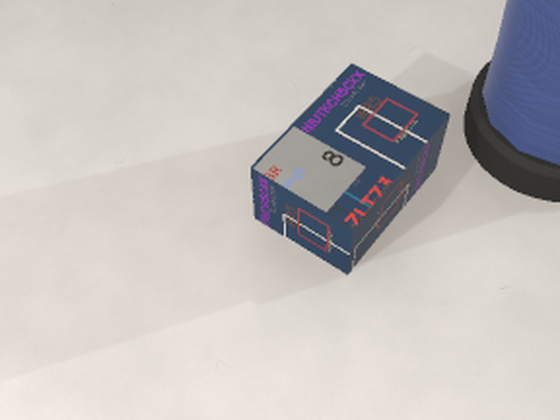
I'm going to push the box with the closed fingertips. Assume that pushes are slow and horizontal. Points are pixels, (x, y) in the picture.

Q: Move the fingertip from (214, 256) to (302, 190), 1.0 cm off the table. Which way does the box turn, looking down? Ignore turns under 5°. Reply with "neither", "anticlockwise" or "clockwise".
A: clockwise
